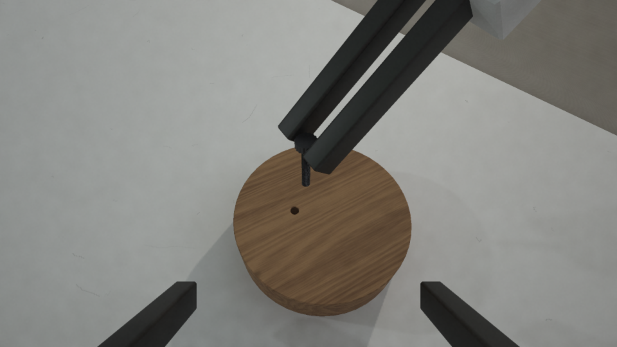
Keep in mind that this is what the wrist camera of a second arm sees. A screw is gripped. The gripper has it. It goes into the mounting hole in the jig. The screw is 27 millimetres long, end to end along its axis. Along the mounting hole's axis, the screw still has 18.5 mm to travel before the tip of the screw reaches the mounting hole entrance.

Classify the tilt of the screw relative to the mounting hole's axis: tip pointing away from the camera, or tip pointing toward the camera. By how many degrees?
7° toward
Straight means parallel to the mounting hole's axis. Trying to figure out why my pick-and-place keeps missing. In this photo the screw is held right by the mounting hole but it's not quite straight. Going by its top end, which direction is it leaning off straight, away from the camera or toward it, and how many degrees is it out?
Away from the camera, 7°
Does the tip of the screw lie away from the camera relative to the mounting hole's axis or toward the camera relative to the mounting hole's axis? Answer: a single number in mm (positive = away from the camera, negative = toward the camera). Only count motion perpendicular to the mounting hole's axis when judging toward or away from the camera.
4.0
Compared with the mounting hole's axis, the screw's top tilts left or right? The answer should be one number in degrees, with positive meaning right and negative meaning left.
0
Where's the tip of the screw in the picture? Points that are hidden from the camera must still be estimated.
(305, 183)
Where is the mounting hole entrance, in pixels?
(294, 210)
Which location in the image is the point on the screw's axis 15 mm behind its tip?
(306, 161)
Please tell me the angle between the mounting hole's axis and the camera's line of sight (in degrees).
28
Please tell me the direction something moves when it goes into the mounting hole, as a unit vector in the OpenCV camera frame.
[-0.02, 0.56, 0.83]
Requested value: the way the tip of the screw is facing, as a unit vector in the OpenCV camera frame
[-0.01, 0.66, 0.75]
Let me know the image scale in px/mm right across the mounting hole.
2.0
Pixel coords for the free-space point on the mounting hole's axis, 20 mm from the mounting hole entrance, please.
(293, 189)
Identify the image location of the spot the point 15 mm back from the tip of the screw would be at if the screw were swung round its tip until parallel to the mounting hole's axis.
(306, 164)
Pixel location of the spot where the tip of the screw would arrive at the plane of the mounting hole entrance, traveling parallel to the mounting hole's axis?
(305, 203)
